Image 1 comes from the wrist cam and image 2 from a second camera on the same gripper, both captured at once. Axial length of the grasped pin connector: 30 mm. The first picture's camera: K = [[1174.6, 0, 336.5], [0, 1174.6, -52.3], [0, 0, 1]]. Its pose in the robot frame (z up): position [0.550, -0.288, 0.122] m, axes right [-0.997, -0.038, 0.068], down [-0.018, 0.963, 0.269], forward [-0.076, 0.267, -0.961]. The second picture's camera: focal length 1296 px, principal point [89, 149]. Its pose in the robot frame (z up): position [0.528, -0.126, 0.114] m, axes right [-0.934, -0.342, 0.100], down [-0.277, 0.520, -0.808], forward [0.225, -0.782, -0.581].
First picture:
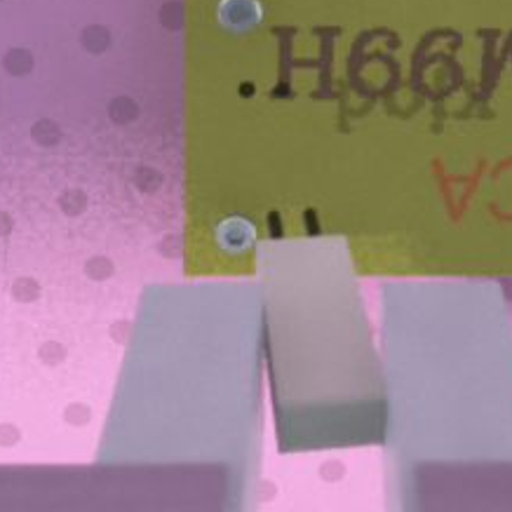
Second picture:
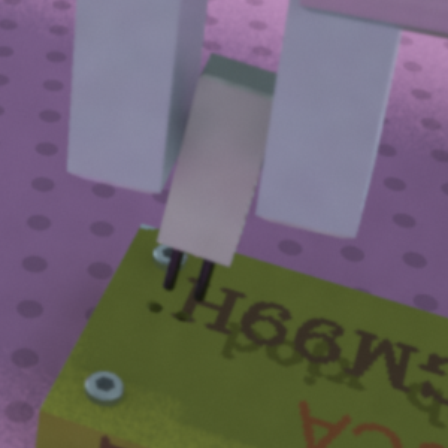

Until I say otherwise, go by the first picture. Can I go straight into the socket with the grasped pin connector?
No. Swing the grasped pin connector's tail end 4° to the left and 2° toward the viewer, pivoting on its tip. Move the grasped pin connector 2 mm to the left and 8 mm toward the viewer. Then push it straight in.

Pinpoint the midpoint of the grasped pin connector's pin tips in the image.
[291, 215]

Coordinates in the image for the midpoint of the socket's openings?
[264, 91]

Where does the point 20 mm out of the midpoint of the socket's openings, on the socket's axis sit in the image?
[266, 180]

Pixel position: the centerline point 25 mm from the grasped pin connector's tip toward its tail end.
[325, 385]

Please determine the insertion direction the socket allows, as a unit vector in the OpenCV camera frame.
[-0.07, -0.27, 0.96]

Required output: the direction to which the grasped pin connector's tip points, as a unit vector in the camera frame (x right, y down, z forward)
[-0.14, -0.30, 0.94]

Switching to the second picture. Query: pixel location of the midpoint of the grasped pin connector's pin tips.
[183, 291]

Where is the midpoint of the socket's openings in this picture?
[169, 310]

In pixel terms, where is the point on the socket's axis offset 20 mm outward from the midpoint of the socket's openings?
[193, 178]

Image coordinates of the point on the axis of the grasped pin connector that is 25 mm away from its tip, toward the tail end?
[235, 112]

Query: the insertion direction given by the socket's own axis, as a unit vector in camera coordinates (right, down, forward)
[-0.10, 0.81, 0.58]

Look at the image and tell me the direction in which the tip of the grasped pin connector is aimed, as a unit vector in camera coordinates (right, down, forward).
[-0.15, 0.77, 0.62]

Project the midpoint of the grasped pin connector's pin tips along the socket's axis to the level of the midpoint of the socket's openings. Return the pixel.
[170, 362]

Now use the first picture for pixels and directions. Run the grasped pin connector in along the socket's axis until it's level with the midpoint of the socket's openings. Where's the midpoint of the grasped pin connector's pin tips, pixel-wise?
[288, 164]
